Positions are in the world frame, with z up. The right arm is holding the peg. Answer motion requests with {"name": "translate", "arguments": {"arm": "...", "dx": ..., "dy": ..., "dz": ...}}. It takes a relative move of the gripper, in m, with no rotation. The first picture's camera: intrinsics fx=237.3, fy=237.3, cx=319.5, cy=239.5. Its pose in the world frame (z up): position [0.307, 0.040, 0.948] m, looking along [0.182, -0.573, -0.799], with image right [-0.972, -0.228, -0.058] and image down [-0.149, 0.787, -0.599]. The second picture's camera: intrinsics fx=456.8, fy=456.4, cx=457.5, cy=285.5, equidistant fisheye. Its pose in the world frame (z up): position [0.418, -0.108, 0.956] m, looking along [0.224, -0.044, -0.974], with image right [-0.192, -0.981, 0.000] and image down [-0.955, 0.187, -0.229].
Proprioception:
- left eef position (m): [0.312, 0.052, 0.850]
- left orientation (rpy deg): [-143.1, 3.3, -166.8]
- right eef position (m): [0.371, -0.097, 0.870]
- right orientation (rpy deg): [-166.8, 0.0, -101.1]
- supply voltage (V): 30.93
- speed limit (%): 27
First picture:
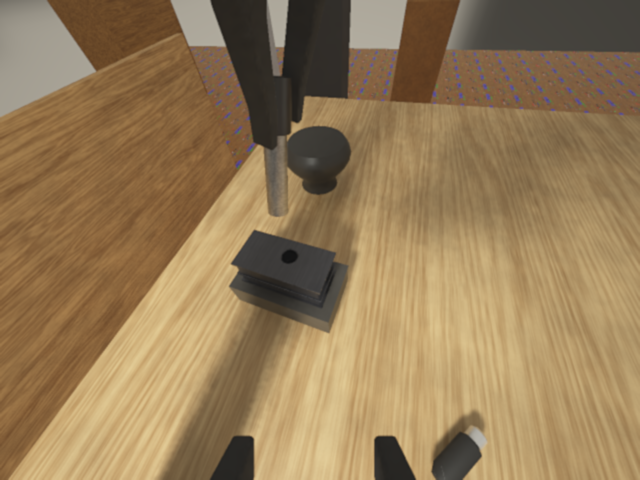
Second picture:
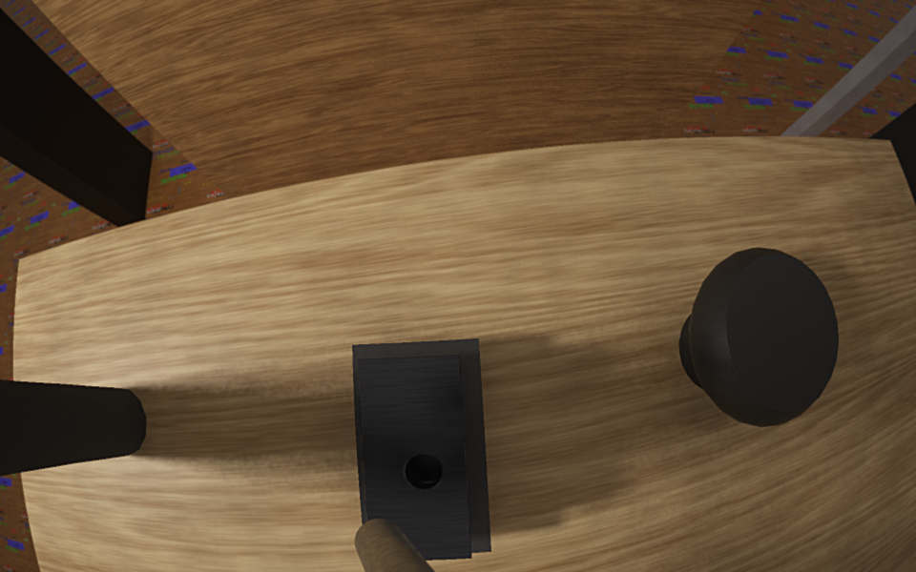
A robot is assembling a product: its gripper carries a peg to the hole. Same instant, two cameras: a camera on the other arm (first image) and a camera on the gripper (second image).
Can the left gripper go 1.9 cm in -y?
{"name": "translate", "arguments": {"arm": "left", "dx": 0.000, "dy": -0.019, "dz": 0.000}}

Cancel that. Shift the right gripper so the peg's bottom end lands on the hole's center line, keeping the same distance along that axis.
{"name": "translate", "arguments": {"arm": "right", "dx": 0.007, "dy": -0.010, "dz": 0.000}}
